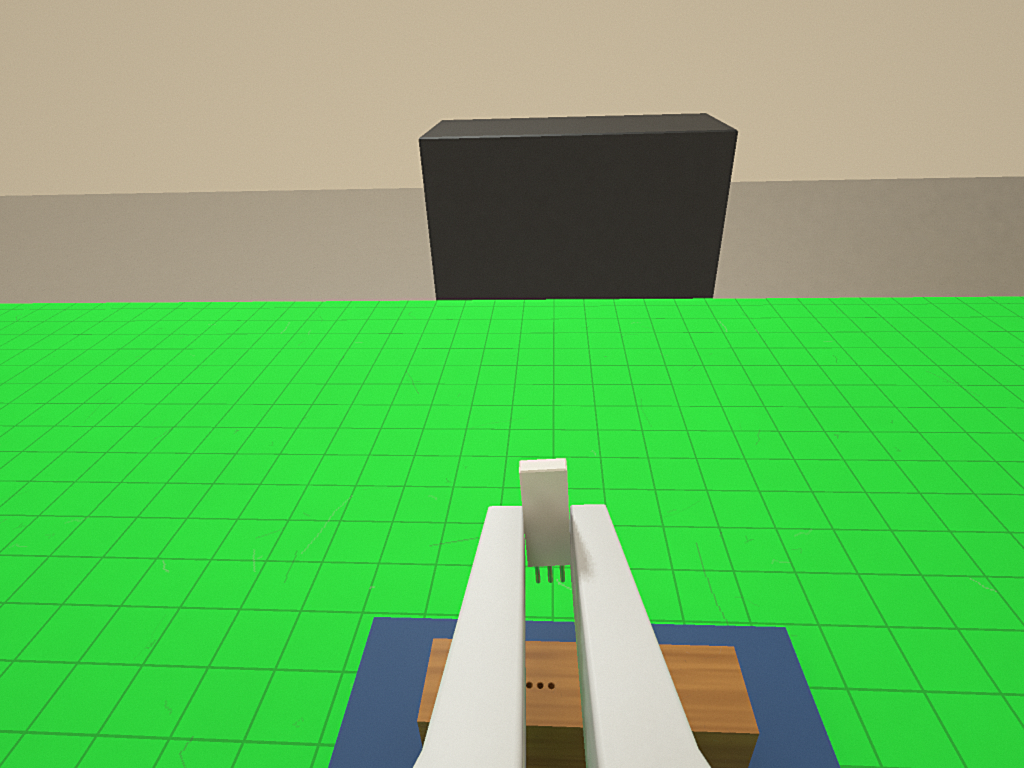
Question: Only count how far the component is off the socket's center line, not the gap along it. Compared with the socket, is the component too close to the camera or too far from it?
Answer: Too far
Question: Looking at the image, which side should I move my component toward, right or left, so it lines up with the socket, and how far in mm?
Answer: Left, 2.4 mm
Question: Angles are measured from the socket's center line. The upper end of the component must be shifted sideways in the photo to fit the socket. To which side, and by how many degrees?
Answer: Right, 3°
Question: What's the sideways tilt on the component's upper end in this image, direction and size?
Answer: Left, 3°
